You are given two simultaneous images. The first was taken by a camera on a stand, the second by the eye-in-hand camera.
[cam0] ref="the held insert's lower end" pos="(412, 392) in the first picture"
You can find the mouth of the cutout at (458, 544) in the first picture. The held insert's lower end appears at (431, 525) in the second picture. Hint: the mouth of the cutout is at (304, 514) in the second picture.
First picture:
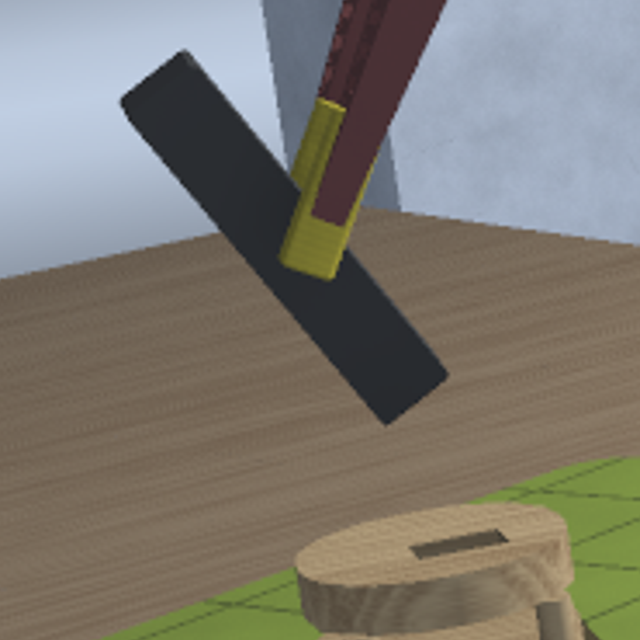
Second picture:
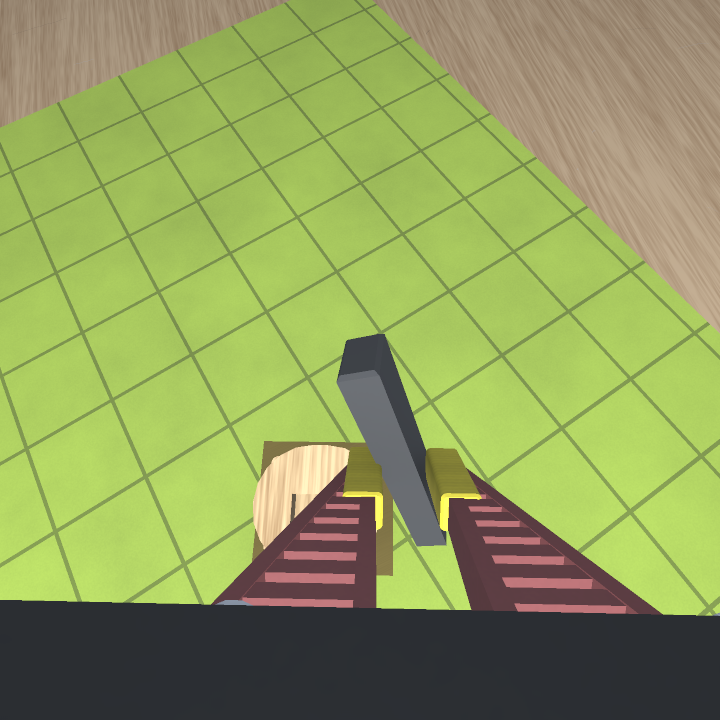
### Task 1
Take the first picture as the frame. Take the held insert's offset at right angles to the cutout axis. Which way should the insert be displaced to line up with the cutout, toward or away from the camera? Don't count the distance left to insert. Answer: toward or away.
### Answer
toward
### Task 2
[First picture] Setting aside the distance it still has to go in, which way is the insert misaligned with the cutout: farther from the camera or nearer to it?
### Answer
Farther
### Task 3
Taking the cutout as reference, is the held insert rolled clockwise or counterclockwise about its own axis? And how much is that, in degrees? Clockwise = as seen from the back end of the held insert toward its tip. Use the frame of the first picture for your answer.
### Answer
0°
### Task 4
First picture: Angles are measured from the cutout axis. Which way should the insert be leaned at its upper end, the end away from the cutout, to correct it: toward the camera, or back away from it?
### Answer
Back away from it
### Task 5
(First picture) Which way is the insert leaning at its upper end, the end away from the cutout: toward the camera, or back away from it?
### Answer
Toward the camera
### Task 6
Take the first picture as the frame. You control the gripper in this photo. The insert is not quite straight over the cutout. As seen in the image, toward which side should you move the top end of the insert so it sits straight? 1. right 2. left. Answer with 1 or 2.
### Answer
1
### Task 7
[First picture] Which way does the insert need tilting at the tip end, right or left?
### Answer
Left
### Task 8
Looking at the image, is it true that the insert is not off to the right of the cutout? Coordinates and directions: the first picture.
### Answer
Yes
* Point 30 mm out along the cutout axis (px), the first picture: (425, 328)
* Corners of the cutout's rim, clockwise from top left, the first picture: (408, 546), (498, 528), (509, 541), (418, 559)
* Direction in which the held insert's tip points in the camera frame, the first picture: [0.54, 0.72, 0.43]
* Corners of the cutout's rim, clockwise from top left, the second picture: (292, 493), (319, 494), (316, 536), (289, 536)
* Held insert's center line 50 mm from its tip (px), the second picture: (381, 405)
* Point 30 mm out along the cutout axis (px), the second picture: (283, 516)
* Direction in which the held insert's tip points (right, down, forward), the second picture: [0.30, 0.74, 0.60]
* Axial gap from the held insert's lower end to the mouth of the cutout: 14.4 mm
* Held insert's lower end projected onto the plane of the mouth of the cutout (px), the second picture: (426, 523)
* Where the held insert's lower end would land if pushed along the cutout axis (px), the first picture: (427, 487)
